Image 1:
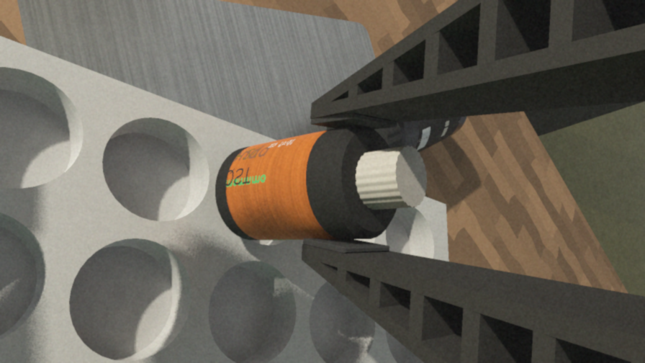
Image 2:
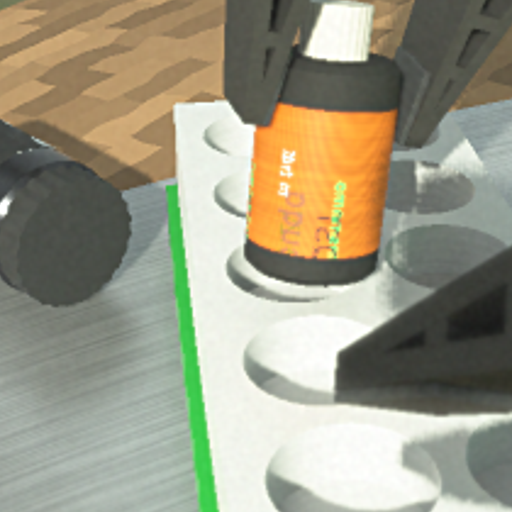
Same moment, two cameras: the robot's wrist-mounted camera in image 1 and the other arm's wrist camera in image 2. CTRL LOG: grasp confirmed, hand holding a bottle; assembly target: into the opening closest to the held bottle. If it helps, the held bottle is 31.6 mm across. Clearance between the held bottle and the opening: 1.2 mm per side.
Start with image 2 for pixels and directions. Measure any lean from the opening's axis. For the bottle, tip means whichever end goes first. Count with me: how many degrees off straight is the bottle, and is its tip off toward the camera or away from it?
11.9 degrees, toward the camera.

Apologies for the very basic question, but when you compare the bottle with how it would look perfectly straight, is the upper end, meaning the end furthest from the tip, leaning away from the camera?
Yes

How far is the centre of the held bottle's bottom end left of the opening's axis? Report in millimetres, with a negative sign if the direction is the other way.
-4

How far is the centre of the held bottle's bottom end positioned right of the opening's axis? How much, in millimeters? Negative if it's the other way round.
4

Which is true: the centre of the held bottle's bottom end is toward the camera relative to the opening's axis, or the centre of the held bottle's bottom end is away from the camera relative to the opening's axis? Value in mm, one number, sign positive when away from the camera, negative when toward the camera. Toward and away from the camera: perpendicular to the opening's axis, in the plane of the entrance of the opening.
-10

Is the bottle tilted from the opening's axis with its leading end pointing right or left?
Left

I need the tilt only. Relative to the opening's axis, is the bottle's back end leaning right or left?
Right
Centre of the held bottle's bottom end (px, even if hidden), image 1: [249, 193]
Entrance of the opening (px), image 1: [266, 198]
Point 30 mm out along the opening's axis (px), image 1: [317, 177]
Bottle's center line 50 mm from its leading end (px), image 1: [370, 180]
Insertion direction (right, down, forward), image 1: [-0.63, 0.25, 0.73]
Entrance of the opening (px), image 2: [294, 265]
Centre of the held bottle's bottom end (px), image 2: [309, 266]
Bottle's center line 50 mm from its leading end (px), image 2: [332, 58]
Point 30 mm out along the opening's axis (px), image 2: [295, 156]
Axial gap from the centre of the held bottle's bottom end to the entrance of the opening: 6 mm
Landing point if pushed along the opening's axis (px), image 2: [308, 286]
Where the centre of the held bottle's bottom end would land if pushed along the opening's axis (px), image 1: [241, 197]

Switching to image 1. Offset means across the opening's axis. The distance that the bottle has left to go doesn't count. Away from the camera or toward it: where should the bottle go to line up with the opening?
Away from it

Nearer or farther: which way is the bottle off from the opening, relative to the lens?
Nearer
